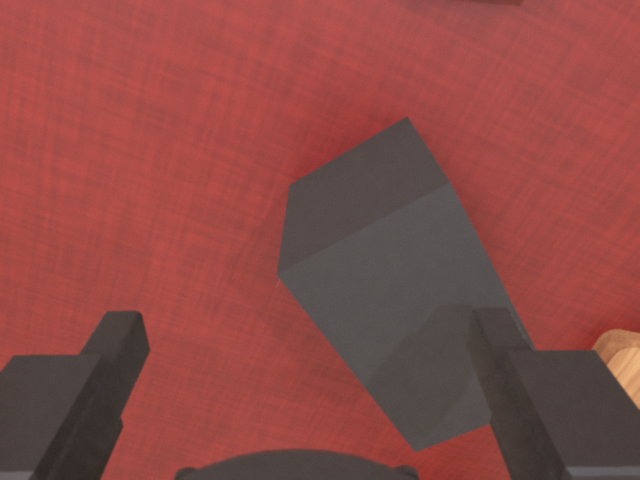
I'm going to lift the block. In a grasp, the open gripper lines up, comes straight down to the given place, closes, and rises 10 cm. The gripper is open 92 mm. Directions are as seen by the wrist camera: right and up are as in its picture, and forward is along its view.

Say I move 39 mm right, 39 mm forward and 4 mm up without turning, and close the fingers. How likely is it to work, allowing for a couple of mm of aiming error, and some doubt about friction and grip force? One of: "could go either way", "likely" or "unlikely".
likely

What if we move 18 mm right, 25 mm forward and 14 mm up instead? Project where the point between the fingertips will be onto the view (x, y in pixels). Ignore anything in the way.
[361, 273]

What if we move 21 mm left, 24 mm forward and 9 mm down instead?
[248, 342]

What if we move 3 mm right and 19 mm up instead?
[318, 263]

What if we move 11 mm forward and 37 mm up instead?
[308, 201]
